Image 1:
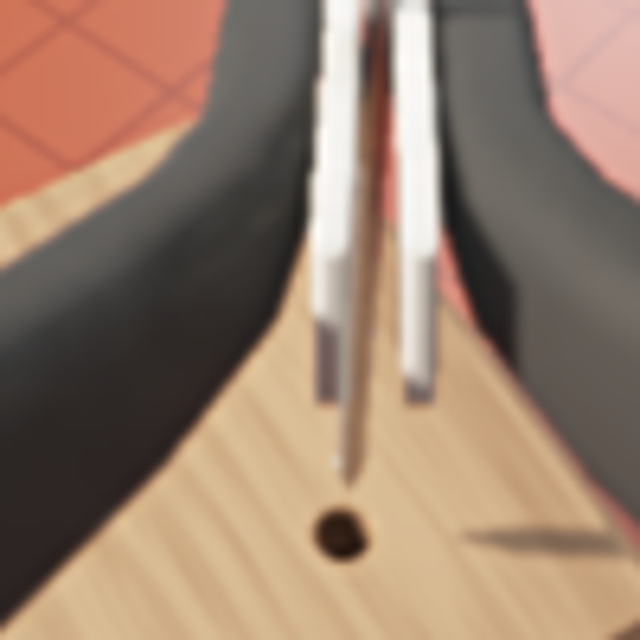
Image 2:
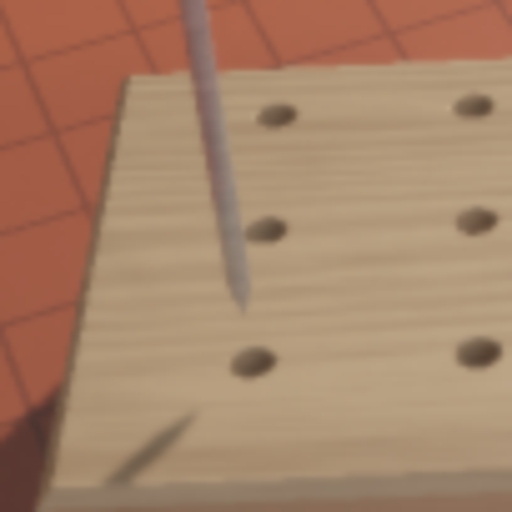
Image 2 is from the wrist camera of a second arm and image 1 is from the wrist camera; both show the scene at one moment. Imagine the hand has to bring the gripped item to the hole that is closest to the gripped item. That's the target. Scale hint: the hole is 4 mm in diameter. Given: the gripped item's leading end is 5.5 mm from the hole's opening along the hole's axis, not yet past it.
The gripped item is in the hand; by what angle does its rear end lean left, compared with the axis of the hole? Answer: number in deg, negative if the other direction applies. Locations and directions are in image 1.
-2
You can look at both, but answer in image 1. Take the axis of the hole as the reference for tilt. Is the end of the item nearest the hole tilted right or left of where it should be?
left
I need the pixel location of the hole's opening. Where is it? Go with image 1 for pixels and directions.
[344, 533]
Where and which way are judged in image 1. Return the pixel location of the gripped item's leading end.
[348, 488]
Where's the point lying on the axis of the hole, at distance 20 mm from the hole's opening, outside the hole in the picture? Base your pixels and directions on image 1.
[342, 366]
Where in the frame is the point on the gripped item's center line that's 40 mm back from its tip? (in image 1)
[375, 99]
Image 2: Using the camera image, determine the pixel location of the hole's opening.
[251, 362]
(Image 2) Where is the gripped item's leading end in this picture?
[244, 313]
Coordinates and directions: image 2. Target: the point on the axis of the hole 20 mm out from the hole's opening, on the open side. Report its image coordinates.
[225, 168]
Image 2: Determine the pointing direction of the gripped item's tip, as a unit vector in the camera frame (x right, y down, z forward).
[0.07, 0.76, 0.64]
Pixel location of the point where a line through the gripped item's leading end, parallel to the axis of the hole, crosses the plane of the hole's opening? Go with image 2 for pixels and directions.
[251, 364]
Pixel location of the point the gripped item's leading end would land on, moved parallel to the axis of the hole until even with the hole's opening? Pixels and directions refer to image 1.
[348, 532]
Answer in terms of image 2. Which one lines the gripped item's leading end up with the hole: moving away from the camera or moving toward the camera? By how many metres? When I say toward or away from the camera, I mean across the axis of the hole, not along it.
Away, 0.0003 m
